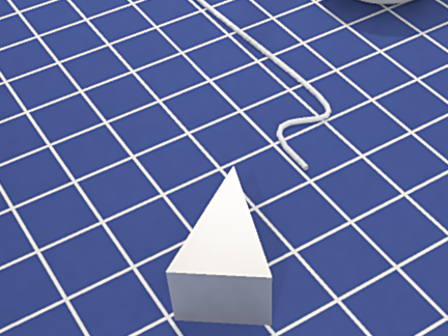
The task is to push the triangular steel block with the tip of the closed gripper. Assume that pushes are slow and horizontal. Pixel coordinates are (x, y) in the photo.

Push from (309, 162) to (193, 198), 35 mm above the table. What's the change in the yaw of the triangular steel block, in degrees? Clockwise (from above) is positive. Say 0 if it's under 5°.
-35

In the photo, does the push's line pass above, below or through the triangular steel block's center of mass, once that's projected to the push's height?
Above it

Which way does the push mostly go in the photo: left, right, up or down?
left
